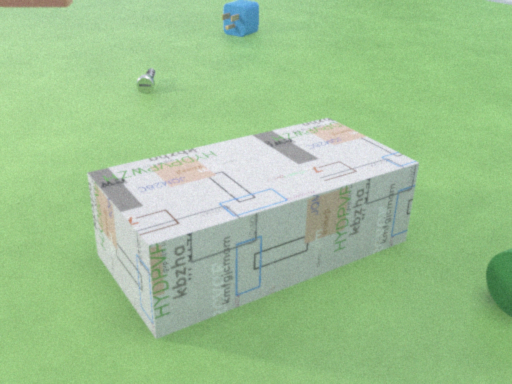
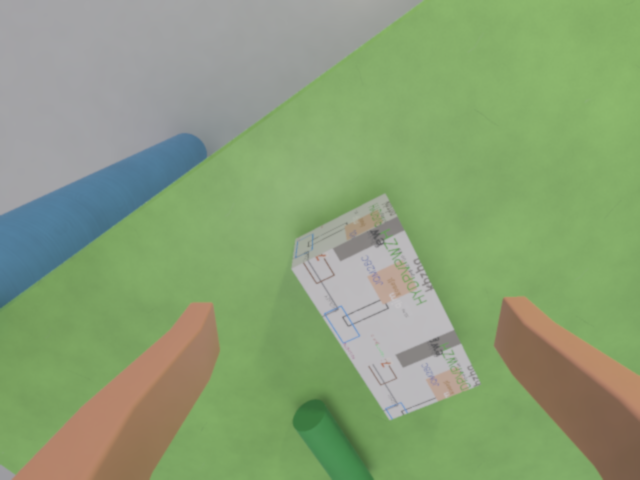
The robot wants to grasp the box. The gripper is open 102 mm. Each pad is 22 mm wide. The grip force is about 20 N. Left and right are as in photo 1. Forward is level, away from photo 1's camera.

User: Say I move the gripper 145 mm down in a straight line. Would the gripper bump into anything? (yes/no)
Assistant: yes
